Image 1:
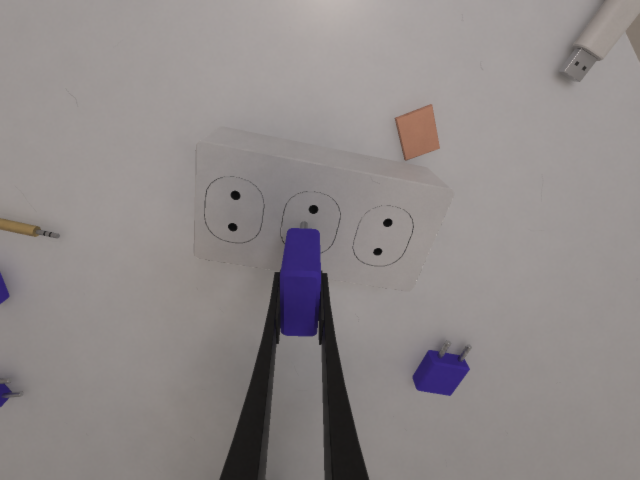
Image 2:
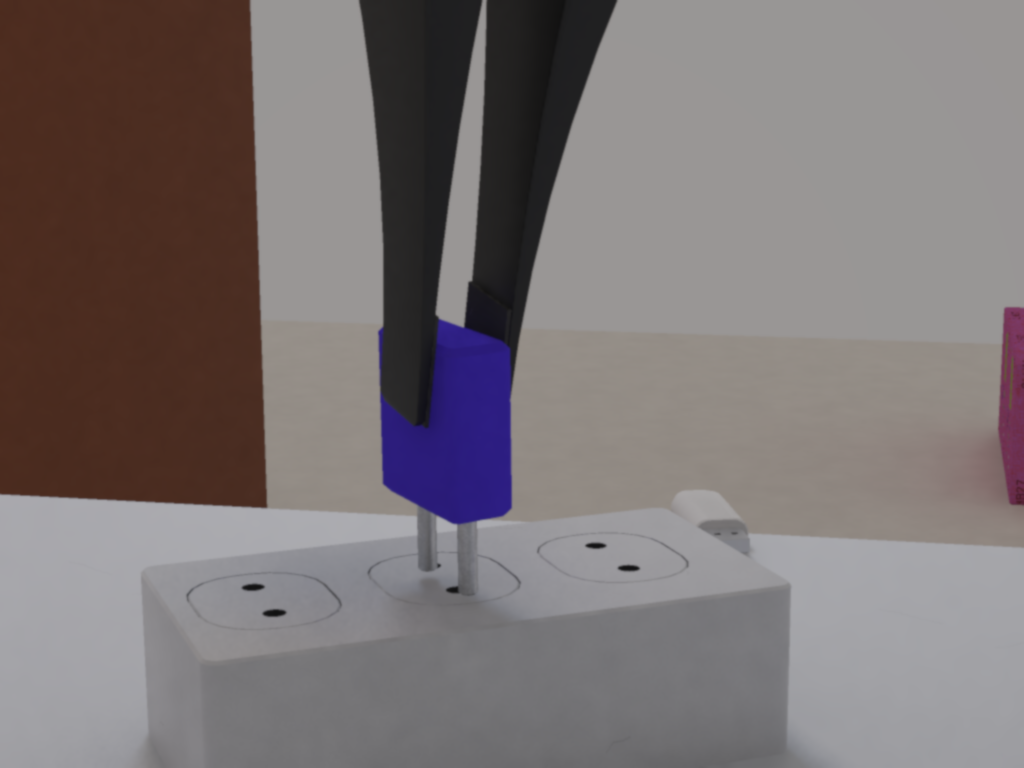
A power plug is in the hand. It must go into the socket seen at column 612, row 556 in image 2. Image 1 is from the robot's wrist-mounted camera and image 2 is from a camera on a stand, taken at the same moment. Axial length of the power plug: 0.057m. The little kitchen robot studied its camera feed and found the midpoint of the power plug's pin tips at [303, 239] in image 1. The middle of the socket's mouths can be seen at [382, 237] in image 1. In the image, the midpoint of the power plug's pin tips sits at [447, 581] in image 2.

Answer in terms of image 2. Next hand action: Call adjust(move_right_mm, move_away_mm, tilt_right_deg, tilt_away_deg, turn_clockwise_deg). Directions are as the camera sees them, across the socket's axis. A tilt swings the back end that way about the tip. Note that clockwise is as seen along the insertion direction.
adjust(37.5, 24.2, 0, 1, 9)
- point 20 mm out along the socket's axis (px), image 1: [390, 256]
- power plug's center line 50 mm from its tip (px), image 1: [300, 297]
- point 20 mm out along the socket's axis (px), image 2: [612, 474]
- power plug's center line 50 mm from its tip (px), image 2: [443, 361]
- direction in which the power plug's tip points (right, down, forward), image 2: [0.01, 0.97, 0.23]
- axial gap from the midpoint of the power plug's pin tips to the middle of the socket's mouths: 2.0 mm
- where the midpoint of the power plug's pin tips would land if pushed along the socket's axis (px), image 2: [447, 589]
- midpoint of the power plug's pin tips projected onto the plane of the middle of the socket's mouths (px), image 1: [303, 237]

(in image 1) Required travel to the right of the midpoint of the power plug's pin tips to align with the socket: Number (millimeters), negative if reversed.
43.6

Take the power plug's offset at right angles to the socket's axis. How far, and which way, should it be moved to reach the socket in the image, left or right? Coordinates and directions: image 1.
43.6 mm right
